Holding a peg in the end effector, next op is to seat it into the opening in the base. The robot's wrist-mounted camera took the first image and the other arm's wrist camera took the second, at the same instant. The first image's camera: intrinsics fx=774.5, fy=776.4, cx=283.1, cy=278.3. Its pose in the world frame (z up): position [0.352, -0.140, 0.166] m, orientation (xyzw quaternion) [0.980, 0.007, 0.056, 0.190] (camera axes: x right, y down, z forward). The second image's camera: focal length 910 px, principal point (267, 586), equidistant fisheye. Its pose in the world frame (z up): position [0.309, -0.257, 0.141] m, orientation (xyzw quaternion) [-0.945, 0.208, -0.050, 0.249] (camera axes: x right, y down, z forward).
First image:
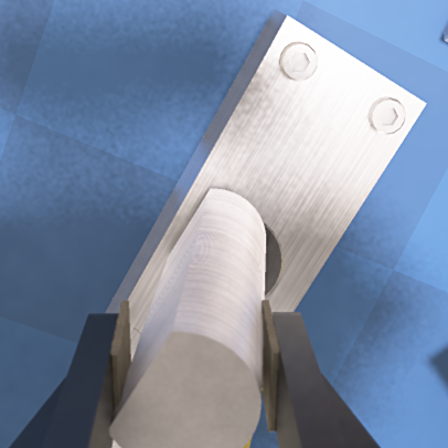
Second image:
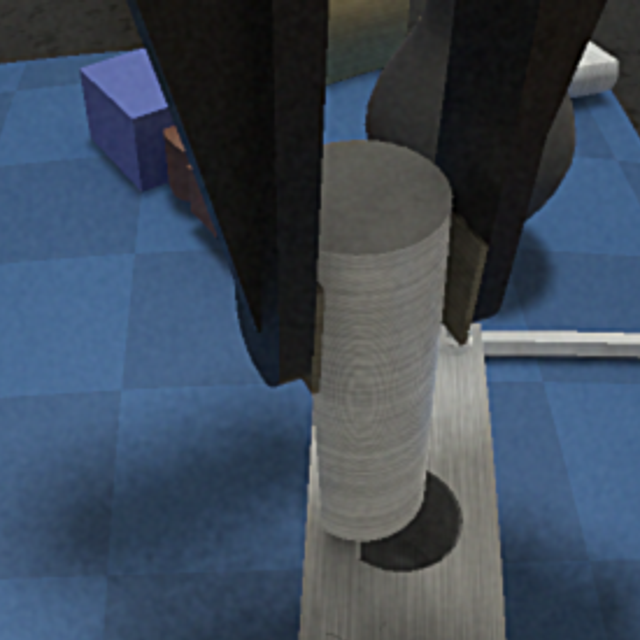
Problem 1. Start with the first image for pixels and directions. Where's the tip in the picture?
(214, 238)

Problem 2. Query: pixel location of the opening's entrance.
(231, 263)

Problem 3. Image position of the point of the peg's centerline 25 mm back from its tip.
(203, 292)

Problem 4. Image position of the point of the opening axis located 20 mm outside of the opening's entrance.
(237, 304)

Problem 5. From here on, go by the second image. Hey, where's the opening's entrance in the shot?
(397, 515)

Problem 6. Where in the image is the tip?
(361, 485)

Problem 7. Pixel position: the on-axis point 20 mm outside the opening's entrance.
(413, 434)

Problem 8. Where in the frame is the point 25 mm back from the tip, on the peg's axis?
(361, 385)

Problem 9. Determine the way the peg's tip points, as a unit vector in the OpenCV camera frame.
[0.09, 0.44, 0.89]

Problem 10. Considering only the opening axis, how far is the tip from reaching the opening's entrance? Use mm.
2.3 mm

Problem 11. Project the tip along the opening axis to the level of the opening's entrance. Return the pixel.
(360, 494)

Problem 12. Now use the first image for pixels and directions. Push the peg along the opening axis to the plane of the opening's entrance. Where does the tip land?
(214, 234)

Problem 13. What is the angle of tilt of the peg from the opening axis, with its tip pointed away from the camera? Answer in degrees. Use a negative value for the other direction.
-1

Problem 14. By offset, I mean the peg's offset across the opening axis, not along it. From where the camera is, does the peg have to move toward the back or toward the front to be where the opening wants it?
back

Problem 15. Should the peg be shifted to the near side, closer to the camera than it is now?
No
